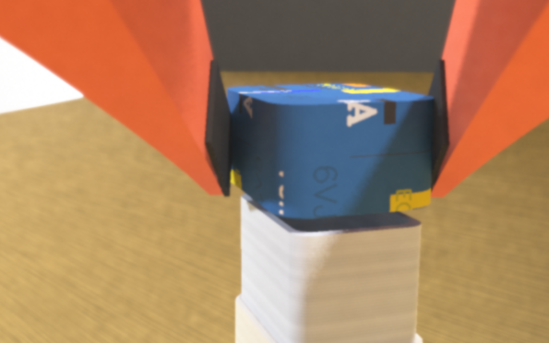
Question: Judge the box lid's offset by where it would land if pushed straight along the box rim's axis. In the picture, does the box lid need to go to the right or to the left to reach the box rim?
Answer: It needs to go to the right.
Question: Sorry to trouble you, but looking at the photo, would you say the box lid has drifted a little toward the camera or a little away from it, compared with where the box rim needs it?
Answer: away
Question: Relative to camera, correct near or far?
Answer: Near
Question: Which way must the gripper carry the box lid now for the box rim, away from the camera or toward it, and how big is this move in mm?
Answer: Toward the camera, 3.1 mm.
